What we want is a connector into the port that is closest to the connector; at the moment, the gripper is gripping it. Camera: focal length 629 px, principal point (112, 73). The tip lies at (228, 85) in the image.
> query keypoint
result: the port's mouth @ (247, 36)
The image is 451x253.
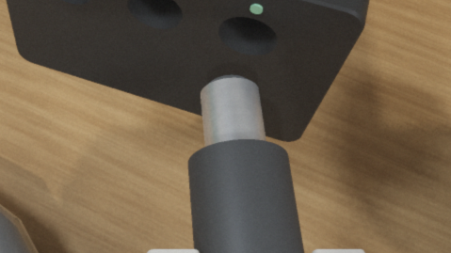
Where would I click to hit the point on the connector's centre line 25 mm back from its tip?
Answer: (245, 229)
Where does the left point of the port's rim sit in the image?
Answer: (218, 28)
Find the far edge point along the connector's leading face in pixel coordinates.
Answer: (225, 95)
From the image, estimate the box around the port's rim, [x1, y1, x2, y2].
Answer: [218, 16, 277, 55]
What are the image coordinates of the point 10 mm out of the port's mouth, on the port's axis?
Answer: (233, 83)
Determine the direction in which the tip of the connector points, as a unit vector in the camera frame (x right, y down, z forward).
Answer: [0.00, -0.84, 0.53]
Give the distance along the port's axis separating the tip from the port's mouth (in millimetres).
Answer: 8.6 mm
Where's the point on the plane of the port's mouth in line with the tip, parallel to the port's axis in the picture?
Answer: (240, 46)
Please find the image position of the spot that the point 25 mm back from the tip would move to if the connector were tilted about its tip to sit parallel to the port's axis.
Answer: (186, 219)
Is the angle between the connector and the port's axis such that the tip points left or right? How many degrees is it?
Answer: left, 20°
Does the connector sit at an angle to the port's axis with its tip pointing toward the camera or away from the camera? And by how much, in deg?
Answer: away, 1°
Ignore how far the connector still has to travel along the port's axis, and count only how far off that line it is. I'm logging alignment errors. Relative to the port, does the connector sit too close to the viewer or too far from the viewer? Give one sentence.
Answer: It sits too far from the viewer.
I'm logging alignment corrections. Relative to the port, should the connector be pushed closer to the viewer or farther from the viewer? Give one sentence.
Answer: It should be pushed closer to the viewer.
